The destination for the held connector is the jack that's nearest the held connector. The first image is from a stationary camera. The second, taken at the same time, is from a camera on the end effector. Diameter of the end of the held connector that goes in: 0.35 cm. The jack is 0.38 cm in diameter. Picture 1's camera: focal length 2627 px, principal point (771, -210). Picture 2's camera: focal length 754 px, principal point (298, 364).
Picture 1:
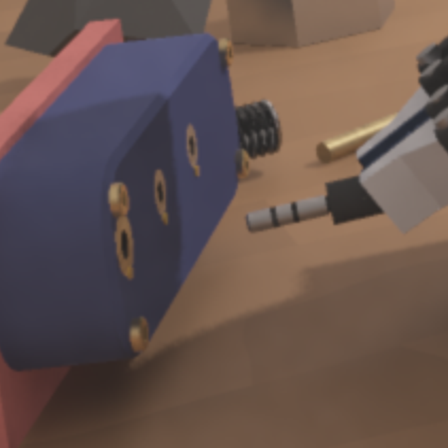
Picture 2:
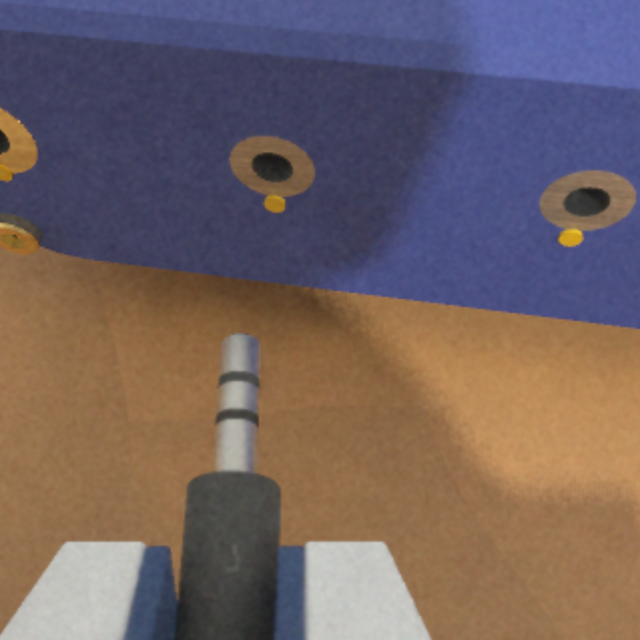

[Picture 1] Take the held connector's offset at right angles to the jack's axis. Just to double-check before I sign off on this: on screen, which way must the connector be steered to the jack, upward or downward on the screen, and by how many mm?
Upward, 6.8 mm
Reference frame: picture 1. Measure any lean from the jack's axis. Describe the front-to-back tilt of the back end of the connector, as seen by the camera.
Leaning away from the camera
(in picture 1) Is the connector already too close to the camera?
No
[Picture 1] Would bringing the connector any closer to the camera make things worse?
No
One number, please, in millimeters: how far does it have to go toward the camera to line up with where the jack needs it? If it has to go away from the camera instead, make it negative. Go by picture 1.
+1.4 mm
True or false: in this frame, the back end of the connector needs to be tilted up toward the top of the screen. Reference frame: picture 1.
False
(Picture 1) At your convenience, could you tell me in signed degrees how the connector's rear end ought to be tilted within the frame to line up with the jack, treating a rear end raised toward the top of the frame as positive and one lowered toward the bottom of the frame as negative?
-7°
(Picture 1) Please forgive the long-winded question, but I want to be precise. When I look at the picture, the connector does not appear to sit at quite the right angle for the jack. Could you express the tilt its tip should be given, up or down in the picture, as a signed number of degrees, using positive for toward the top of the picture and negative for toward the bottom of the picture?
+7°
